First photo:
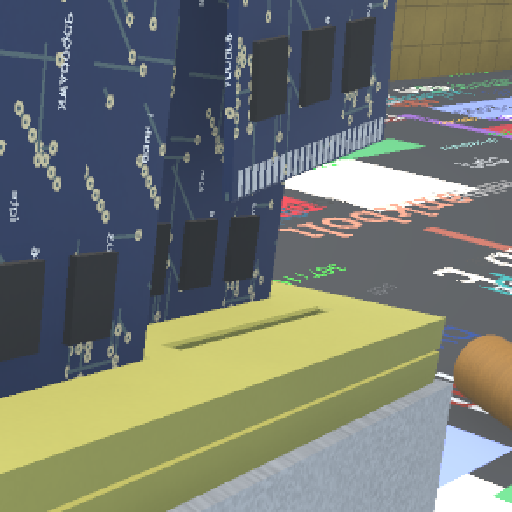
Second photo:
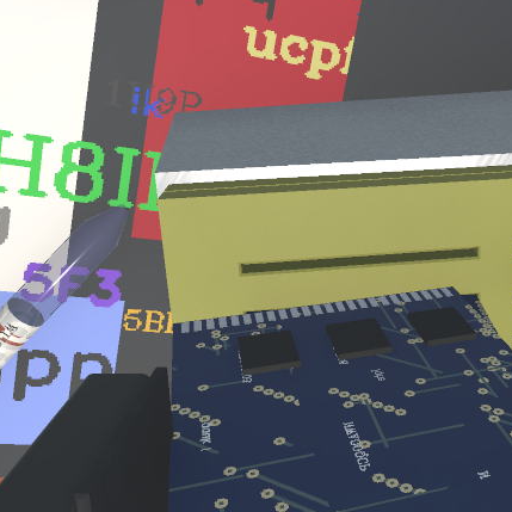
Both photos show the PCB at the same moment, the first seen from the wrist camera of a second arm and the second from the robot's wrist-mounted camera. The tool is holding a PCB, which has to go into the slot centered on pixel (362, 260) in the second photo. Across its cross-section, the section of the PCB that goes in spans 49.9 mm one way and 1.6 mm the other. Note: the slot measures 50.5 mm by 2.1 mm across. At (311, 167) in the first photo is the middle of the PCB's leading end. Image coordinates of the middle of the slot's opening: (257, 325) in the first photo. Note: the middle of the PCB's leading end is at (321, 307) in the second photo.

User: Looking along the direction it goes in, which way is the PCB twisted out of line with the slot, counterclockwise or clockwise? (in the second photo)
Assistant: It's twisted 1.6° clockwise out of line.
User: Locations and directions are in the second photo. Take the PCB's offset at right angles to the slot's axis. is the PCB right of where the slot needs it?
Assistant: no
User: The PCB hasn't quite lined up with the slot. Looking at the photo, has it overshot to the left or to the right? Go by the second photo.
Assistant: It has overshot to the left.
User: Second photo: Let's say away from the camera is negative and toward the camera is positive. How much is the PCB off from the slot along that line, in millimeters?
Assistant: +2 mm
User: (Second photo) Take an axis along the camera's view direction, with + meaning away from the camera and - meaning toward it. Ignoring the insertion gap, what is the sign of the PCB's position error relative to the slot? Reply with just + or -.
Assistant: -
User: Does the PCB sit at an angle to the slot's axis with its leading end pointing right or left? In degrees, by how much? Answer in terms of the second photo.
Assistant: Left, 10.3 degrees
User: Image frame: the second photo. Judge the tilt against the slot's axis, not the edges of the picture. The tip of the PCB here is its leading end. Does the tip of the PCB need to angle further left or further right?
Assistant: Further right
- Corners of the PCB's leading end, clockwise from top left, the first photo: (223, 200), (373, 139), (382, 141), (234, 202)
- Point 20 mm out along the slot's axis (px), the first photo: (276, 187)
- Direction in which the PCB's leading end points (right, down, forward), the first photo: [-0.05, 0.88, 0.47]
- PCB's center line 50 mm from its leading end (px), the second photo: (411, 505)
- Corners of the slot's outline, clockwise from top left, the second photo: (241, 264), (478, 248), (478, 257), (241, 274)
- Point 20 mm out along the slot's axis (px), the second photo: (370, 302)
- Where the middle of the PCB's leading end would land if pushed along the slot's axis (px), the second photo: (319, 259)
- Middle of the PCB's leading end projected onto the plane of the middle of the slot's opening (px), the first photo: (289, 320)
